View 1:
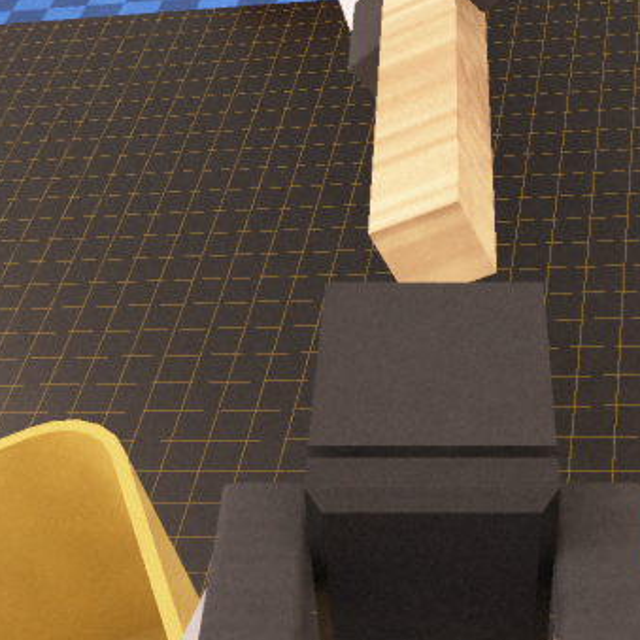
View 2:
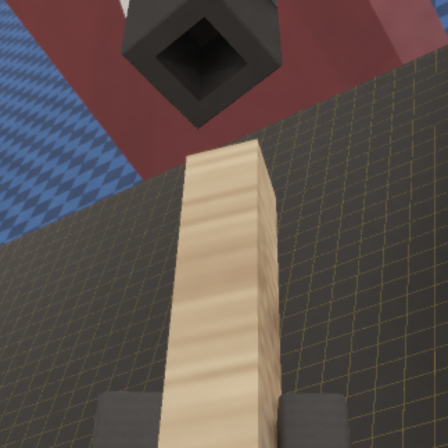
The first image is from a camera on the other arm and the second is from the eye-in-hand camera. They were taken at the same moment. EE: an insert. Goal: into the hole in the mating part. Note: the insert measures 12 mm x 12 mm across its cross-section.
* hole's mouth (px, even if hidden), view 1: (435, 361)
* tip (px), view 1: (433, 253)
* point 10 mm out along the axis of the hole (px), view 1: (435, 300)
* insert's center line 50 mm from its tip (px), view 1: (435, 45)
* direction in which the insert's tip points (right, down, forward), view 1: [0.00, 0.71, -0.70]
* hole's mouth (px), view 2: (201, 60)
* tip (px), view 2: (232, 177)
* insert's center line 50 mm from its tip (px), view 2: (225, 389)
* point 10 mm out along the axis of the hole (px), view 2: (200, 87)
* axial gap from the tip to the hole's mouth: 29.6 mm
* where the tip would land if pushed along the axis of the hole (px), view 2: (232, 88)
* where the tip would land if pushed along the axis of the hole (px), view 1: (431, 417)
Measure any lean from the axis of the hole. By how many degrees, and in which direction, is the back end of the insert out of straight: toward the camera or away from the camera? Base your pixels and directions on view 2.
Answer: 2°, toward the camera
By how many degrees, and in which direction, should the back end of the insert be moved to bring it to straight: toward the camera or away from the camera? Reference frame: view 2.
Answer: 2°, away from the camera
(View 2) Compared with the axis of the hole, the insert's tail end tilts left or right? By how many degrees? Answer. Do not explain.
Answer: left, 1°
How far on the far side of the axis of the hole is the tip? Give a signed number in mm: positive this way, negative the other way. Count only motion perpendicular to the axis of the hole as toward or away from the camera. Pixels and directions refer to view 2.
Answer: 5.6
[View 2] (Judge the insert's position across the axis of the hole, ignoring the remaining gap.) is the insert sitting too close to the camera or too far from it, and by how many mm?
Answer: too far from the camera, 5.6 mm
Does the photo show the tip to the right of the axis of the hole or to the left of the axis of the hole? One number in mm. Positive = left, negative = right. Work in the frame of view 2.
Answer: -5.8
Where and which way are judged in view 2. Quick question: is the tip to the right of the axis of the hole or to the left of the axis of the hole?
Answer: right
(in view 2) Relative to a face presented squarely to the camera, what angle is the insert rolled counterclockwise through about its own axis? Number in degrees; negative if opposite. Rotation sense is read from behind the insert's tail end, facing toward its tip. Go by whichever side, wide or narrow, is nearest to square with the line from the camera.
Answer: 18
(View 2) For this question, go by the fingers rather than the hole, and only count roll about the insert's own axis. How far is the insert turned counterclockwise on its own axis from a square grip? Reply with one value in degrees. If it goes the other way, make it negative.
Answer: 17
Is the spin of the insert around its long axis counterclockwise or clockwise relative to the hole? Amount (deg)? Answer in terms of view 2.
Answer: clockwise, 24°
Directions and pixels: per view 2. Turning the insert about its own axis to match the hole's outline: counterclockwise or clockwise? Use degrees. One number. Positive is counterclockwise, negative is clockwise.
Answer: 24
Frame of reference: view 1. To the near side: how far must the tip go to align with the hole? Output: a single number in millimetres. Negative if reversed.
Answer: 8.1
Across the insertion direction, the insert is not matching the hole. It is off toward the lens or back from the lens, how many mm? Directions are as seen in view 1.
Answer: Back from the lens, 8.1 mm.
